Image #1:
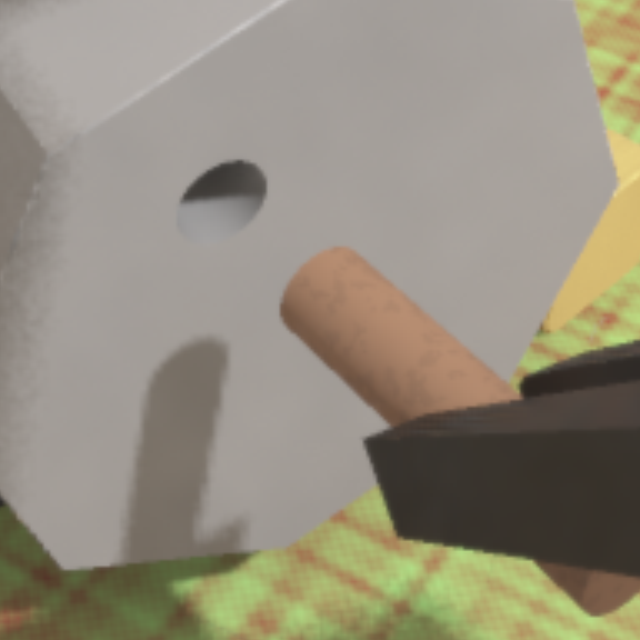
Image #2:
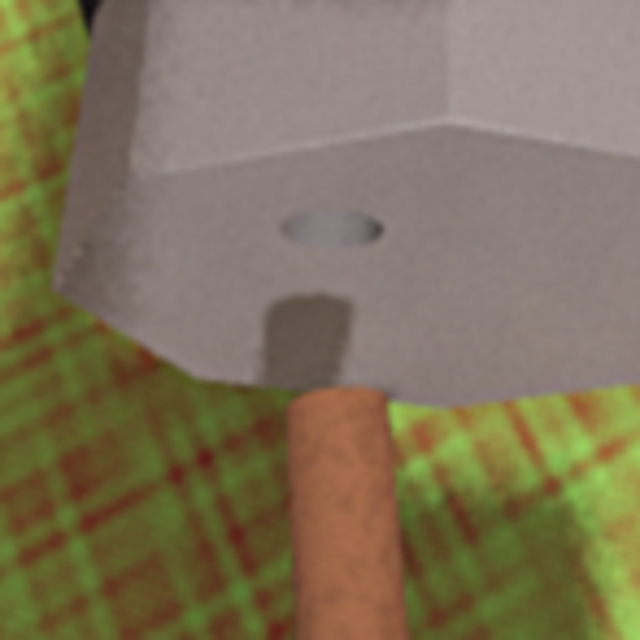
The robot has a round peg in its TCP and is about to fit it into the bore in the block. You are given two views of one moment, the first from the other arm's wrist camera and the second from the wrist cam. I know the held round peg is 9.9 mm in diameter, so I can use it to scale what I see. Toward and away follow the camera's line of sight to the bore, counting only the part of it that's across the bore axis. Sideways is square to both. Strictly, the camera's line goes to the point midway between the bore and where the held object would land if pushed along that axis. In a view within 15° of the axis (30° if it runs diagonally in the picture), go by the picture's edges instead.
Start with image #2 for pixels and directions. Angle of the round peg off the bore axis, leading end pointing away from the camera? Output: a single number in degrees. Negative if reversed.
2
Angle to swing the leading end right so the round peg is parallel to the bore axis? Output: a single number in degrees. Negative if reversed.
6
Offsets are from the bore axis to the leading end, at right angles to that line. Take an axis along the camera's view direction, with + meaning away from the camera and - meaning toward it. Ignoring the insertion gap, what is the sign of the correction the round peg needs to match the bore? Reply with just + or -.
+
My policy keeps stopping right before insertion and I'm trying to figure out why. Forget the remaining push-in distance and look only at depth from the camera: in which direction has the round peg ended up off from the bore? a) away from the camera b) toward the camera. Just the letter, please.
b
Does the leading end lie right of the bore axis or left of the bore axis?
right
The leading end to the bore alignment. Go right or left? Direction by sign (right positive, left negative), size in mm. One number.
-1.2
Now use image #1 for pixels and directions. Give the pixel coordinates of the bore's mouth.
(222, 203)
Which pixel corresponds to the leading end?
(321, 289)
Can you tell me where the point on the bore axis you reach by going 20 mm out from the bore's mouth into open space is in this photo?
(321, 324)
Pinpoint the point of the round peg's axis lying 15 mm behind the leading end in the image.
(421, 381)
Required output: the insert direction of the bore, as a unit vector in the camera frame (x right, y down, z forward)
[-0.46, -0.55, 0.70]
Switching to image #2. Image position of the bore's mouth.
(331, 229)
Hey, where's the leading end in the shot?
(337, 405)
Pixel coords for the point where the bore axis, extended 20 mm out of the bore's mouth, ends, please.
(323, 439)
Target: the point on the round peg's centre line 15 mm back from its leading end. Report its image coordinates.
(348, 584)
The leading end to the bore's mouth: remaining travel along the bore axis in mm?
17.5 mm
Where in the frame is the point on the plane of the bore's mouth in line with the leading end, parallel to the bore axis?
(343, 222)
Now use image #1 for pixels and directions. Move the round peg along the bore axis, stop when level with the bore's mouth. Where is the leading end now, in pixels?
(233, 185)
